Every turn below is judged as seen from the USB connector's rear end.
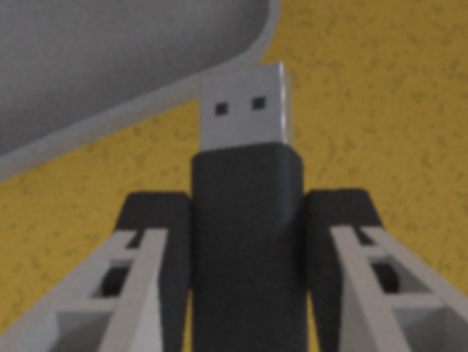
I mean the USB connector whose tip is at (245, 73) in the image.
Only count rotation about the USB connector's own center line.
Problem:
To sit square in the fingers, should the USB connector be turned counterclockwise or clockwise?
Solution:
Clockwise

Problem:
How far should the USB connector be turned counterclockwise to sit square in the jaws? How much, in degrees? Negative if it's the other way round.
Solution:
-20.3
